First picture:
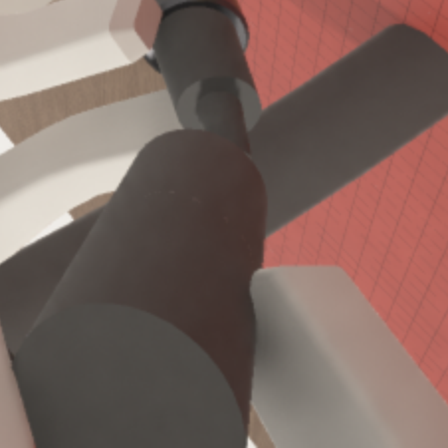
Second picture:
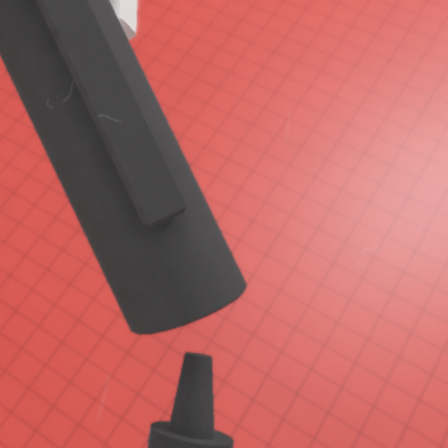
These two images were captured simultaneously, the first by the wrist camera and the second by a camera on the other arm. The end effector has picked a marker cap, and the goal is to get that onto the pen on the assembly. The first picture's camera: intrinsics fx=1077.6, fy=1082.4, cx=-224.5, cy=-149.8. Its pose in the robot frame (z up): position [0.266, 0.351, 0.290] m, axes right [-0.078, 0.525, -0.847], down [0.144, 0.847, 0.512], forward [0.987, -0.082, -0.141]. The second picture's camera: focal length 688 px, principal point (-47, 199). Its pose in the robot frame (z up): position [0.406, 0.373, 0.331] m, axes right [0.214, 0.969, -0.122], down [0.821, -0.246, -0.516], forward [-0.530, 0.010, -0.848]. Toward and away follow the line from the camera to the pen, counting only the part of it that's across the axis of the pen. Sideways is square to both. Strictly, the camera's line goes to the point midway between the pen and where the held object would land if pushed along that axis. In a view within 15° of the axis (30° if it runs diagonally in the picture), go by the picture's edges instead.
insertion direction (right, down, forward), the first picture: [0.15, -0.42, 0.90]
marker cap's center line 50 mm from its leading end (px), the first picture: (131, 389)
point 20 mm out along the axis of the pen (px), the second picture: (213, 189)
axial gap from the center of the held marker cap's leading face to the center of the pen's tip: 6 mm
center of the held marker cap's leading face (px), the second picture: (187, 308)
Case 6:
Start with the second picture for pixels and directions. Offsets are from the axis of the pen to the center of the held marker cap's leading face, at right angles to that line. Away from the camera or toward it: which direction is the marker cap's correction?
Away from the camera.
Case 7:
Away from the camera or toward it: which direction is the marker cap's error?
Toward the camera.
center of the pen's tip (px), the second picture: (198, 354)
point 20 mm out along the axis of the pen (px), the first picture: (288, 308)
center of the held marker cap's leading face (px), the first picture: (195, 194)
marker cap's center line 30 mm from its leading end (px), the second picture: (74, 72)
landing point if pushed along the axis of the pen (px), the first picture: (185, 158)
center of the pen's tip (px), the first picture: (237, 162)
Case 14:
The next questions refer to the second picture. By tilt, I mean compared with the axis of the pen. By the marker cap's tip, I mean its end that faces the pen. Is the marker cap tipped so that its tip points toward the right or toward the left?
Its tip points toward the right.
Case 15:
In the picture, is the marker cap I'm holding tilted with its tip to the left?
No
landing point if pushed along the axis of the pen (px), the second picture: (183, 358)
